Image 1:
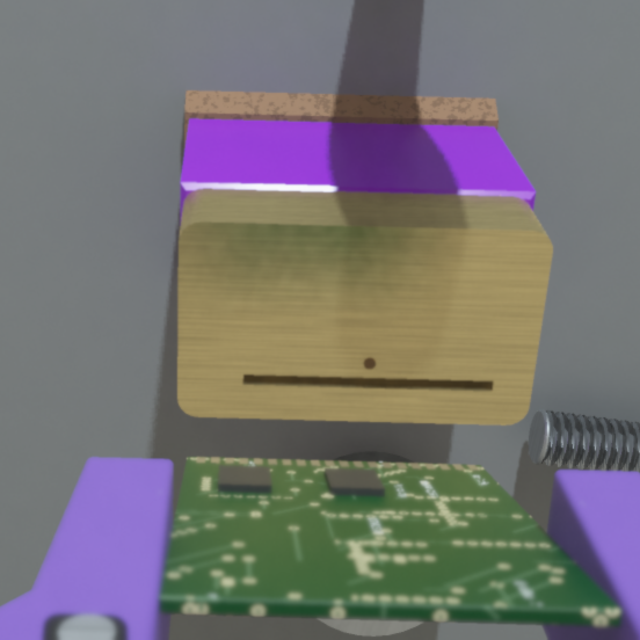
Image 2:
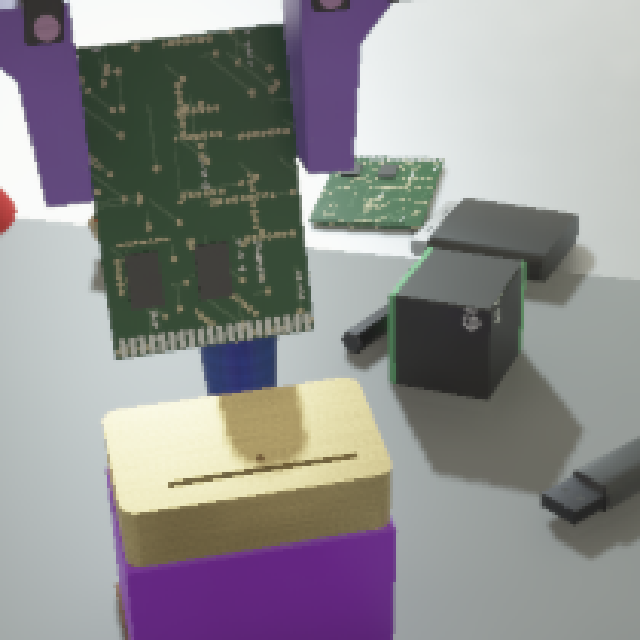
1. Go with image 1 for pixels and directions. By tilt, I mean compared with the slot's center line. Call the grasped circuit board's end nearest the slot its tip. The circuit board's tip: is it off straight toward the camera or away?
Away, by 21°.
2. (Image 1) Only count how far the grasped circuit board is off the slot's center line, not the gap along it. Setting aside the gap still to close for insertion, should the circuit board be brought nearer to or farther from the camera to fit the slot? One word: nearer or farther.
farther
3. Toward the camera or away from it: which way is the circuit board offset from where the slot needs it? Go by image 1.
Toward
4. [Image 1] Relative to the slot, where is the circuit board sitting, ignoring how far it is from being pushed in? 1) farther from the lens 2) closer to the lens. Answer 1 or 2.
2
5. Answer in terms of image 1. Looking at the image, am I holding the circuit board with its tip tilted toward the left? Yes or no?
Yes
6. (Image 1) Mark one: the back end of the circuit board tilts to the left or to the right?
right
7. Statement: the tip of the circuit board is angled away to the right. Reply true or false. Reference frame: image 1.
false
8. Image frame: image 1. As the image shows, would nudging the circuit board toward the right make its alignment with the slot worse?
No
